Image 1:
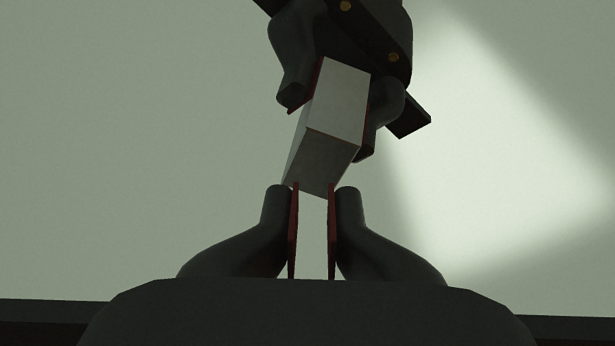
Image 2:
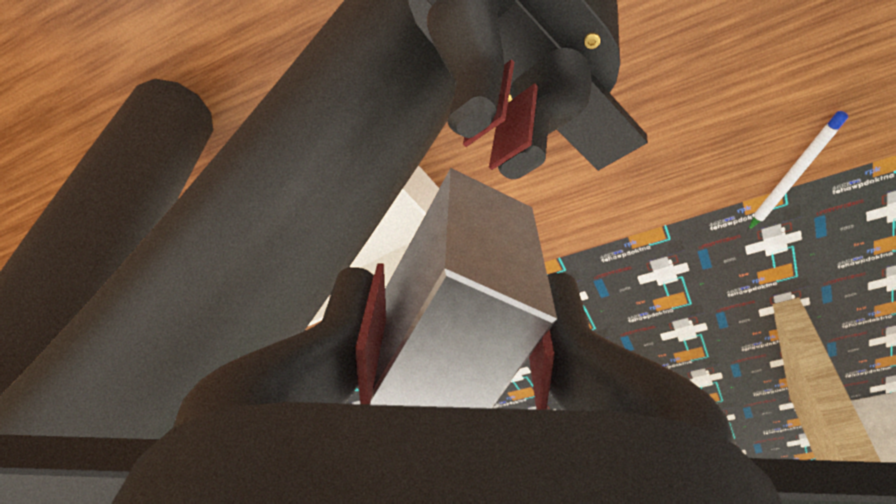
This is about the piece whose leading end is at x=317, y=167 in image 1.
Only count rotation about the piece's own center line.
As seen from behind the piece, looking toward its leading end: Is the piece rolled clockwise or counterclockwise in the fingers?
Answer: Clockwise
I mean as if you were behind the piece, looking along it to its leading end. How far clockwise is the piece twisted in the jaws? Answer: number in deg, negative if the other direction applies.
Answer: 26
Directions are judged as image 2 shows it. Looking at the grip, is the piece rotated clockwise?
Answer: Yes
